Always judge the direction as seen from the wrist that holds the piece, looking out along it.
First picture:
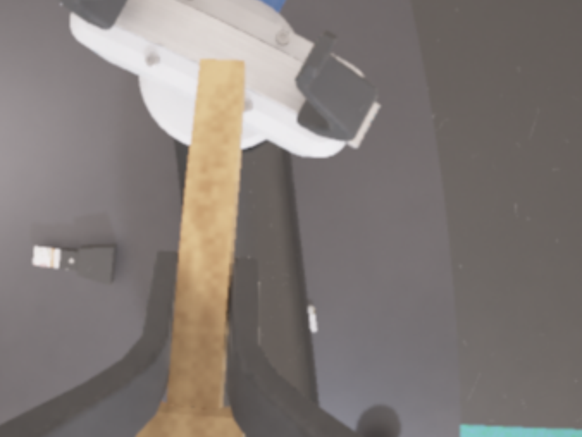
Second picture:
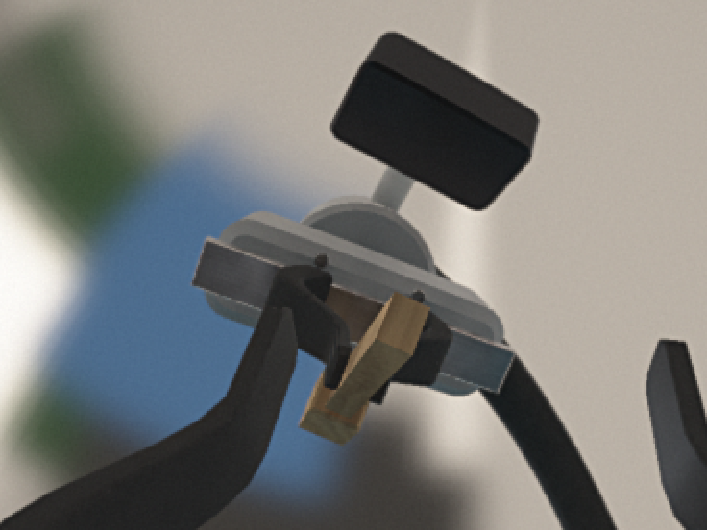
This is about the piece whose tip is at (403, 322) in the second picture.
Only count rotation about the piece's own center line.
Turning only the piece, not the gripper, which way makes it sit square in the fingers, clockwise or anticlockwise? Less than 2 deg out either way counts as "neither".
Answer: clockwise
